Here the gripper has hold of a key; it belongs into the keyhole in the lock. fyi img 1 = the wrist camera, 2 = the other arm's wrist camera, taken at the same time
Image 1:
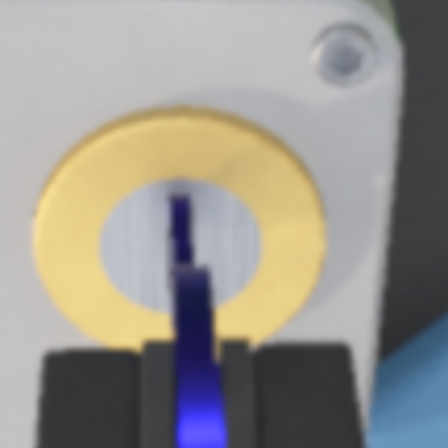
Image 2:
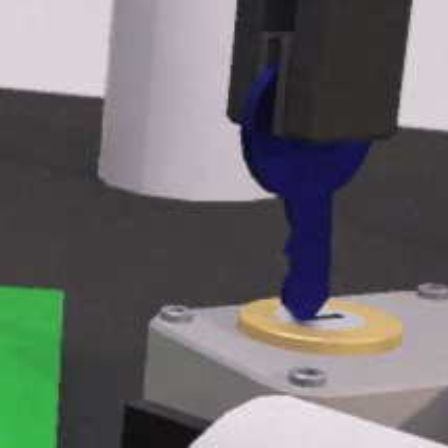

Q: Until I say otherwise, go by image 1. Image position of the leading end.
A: [179, 217]
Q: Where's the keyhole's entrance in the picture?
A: [180, 248]
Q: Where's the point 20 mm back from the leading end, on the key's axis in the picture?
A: [189, 340]
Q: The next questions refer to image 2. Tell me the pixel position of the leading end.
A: [303, 318]
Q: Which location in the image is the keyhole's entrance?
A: [319, 317]
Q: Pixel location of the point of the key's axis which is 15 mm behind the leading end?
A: [305, 231]
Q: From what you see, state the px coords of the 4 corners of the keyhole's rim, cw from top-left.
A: [292, 318], [338, 314], [347, 317], [300, 321]
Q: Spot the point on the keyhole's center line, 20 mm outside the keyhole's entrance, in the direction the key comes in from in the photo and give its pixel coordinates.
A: [333, 202]
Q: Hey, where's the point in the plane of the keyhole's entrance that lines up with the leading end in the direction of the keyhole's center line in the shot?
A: [303, 319]
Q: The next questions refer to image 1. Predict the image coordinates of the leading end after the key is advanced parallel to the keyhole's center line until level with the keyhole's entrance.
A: [179, 216]
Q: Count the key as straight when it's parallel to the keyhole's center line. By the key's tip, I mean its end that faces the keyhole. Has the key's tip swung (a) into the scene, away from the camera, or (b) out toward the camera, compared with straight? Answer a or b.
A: a
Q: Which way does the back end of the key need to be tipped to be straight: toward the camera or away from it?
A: The back end needs to be tipped away from the camera.
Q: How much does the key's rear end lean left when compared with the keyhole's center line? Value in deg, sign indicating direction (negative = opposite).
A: -1.9
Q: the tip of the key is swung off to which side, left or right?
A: left
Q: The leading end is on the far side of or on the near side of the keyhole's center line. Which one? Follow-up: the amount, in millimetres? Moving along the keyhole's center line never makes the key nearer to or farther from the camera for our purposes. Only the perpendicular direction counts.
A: 3 mm to the near side
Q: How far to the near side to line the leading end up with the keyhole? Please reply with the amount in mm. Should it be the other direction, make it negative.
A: -3
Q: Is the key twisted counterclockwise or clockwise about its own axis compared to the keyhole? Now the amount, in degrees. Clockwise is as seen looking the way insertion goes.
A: 2.5 degrees counterclockwise
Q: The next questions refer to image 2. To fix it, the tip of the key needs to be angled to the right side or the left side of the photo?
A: It needs to be angled to the left side.
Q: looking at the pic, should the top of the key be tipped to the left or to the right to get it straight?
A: right
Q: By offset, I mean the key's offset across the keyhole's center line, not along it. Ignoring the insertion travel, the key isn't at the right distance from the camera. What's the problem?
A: It's too close to the camera.
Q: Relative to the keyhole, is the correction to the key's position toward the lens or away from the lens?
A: Away from the lens
